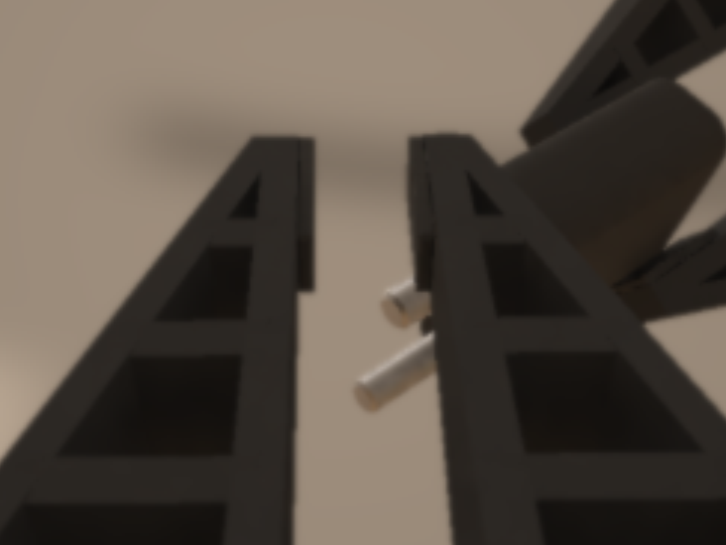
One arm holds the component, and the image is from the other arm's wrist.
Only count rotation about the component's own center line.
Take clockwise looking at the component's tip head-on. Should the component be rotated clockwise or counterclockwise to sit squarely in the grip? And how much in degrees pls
Clockwise, 25°
